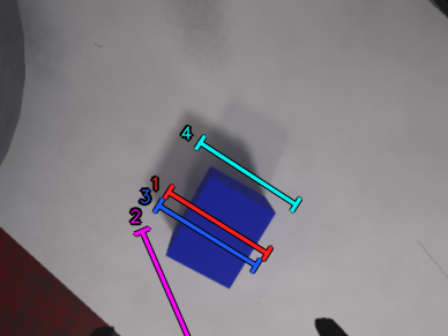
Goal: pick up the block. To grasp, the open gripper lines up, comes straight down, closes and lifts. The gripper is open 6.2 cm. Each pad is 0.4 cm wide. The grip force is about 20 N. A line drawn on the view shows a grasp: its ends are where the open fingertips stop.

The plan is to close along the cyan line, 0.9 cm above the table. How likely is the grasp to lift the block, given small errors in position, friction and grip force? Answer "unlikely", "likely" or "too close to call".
unlikely
